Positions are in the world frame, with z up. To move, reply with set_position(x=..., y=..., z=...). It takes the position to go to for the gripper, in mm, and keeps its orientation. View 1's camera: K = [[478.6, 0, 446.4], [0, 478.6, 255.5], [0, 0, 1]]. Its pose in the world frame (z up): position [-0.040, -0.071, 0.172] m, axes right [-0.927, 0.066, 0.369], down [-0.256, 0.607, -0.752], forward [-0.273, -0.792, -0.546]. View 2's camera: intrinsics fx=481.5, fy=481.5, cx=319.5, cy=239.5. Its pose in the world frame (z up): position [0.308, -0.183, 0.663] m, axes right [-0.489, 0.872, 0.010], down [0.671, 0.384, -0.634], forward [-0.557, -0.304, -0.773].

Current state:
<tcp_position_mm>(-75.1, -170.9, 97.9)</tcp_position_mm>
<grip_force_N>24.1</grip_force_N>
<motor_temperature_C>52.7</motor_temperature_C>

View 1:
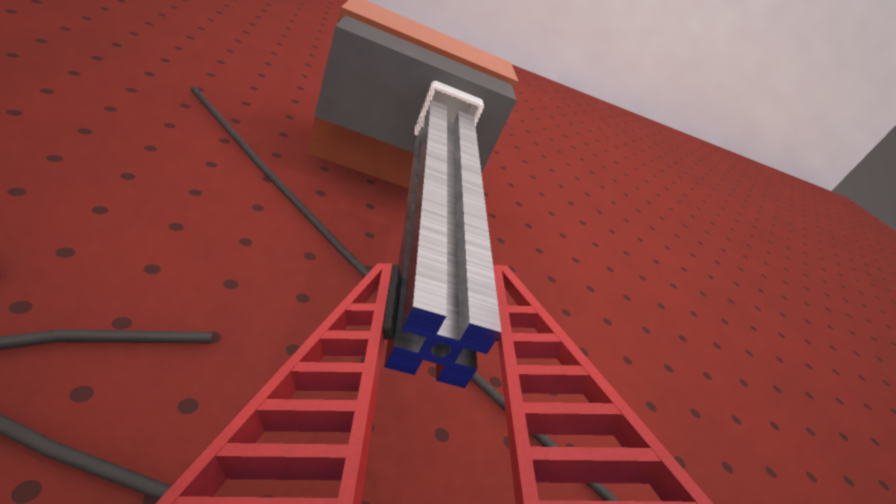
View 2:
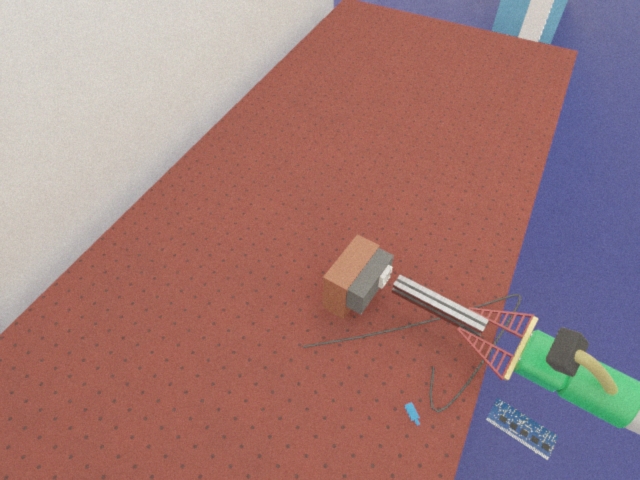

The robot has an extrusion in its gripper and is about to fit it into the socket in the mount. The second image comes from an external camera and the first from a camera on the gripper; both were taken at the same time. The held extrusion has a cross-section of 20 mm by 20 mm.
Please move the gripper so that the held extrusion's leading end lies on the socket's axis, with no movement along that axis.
set_position(x=-77.4, y=-170.7, z=97.3)
